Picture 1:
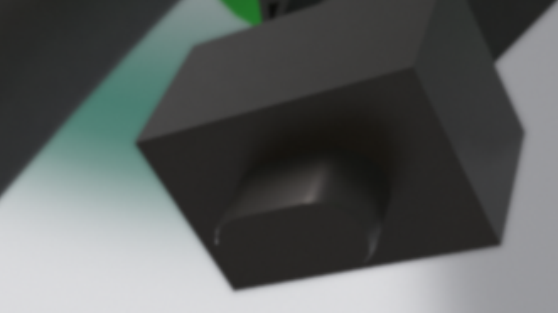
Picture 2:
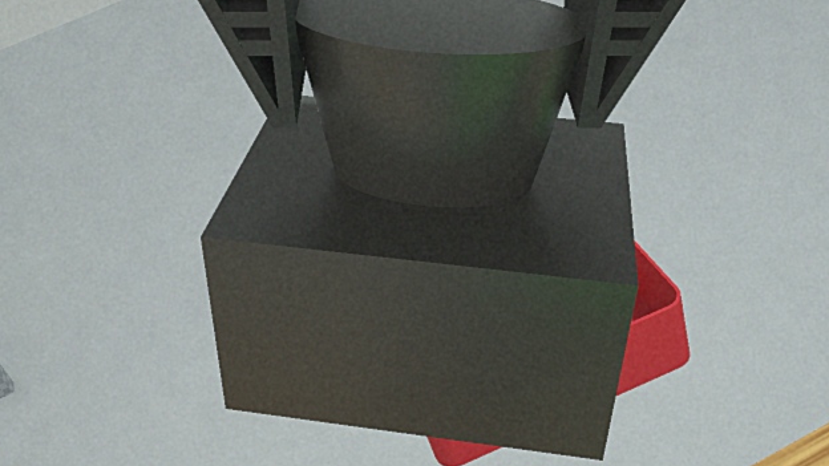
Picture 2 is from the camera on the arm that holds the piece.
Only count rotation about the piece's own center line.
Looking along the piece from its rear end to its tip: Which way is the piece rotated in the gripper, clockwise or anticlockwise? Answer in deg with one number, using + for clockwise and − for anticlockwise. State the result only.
9
